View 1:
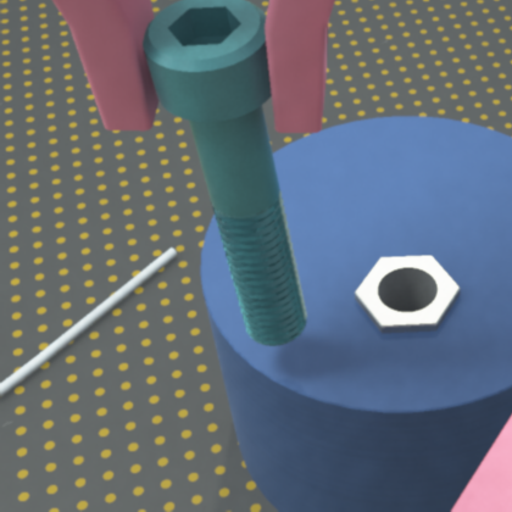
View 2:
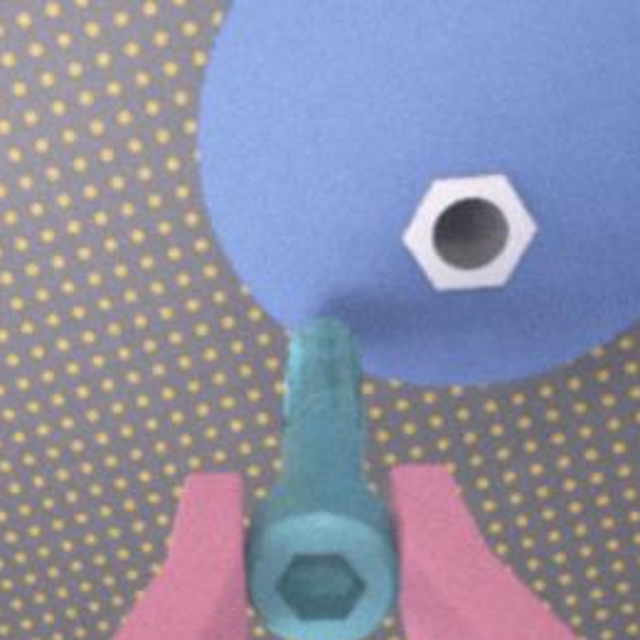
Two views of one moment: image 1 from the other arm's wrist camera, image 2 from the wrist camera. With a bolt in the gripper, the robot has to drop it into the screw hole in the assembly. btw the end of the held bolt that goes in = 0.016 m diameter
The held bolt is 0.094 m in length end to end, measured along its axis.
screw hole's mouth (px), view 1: (407, 289)
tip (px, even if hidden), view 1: (277, 323)
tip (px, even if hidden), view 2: (324, 348)
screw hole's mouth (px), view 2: (470, 234)
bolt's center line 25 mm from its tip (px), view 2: (323, 396)
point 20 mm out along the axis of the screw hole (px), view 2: (484, 262)
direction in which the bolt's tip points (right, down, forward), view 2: [0.12, -0.43, 0.90]
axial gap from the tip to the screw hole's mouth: 12.1 mm
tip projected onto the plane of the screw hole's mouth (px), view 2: (322, 328)
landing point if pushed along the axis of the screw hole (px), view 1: (281, 352)
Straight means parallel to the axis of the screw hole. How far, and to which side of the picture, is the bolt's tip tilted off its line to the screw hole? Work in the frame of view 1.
3° to the right
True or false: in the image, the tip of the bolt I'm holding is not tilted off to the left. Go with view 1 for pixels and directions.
True
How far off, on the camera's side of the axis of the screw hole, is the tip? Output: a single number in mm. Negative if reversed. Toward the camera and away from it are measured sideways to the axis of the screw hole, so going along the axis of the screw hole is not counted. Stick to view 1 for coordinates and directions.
17.4
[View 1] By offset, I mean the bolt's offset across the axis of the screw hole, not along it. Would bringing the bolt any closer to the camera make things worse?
Yes
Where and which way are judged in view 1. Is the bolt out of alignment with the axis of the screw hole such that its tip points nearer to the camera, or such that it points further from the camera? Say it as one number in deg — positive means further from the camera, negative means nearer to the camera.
0
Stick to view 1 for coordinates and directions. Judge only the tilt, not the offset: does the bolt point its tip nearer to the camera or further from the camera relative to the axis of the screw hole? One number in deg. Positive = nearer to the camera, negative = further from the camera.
0
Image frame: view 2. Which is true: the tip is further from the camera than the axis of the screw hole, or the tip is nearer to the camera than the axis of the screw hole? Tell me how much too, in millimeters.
further, 12.2 mm
